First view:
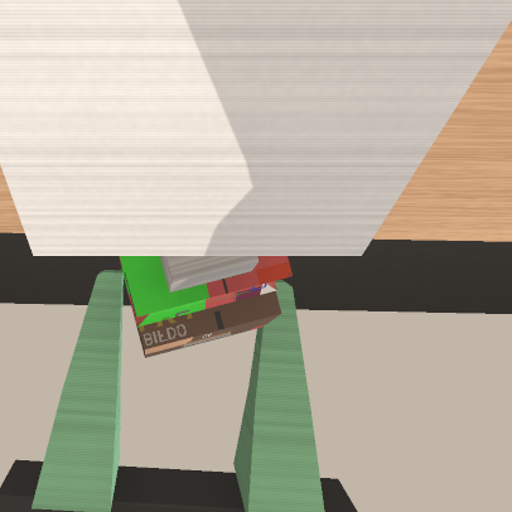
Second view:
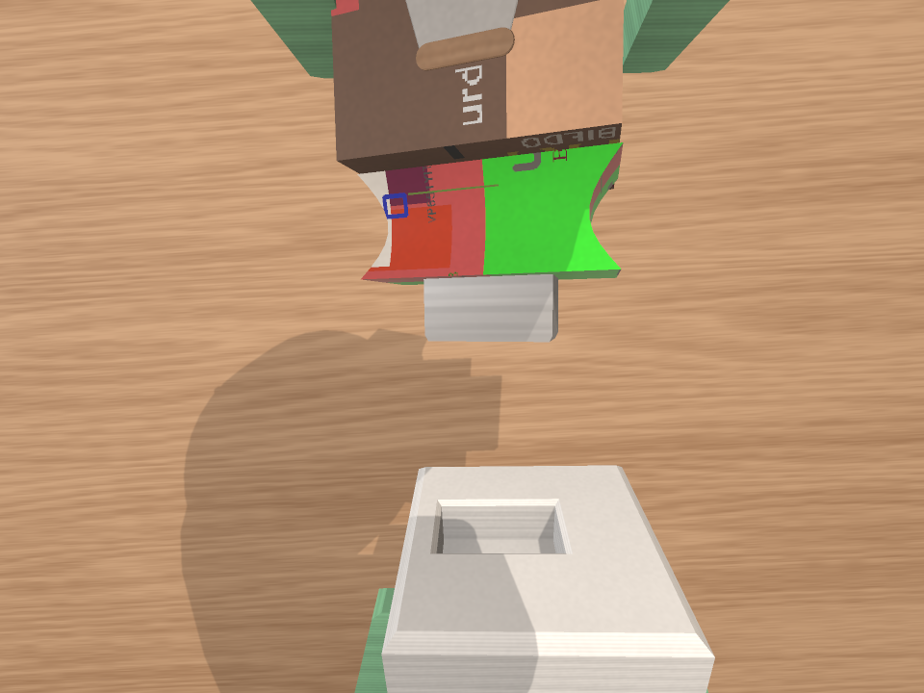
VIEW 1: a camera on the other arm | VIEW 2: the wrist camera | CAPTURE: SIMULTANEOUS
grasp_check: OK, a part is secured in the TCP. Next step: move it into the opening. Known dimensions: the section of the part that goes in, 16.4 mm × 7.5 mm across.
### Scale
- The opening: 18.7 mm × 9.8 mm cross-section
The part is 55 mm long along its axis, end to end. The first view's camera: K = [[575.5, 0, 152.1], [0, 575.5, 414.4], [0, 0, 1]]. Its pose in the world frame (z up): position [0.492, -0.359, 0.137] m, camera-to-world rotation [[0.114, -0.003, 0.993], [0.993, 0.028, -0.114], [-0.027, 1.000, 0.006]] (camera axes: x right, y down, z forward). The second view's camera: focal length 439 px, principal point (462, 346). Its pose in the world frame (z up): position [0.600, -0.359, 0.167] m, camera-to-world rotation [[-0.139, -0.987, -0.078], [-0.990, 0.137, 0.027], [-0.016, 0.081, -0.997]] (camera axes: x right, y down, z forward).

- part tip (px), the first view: (210, 251)
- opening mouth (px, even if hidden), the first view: (228, 134)
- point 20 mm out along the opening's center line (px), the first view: (212, 227)
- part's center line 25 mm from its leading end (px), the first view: (197, 282)
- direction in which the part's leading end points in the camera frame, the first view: [0.01, 0.01, -1.00]
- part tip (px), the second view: (492, 339)
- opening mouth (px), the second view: (499, 524)
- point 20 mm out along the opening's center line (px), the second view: (498, 410)
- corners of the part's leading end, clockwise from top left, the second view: (428, 341), (446, 337), (554, 338), (549, 342)
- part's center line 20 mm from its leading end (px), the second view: (491, 185)
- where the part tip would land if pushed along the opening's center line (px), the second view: (494, 516)
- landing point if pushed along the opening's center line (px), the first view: (232, 123)
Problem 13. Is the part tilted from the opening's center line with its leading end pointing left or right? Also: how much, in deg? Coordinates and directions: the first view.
4° right
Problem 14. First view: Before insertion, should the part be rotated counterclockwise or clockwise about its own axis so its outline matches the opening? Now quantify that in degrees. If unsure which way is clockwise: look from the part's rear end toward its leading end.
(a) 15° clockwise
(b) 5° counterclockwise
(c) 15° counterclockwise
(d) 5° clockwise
c
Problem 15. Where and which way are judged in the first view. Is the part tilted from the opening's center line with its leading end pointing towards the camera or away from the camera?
towards
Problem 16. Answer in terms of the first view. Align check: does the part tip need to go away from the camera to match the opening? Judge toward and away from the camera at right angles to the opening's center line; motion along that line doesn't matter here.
no
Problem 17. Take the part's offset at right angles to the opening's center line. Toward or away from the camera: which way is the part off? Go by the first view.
Away from the camera
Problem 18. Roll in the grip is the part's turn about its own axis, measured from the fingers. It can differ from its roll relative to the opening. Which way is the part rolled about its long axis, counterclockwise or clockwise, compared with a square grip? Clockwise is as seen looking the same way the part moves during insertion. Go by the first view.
clockwise
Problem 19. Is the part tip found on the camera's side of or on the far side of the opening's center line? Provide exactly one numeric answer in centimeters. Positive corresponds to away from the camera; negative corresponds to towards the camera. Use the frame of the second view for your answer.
0.2
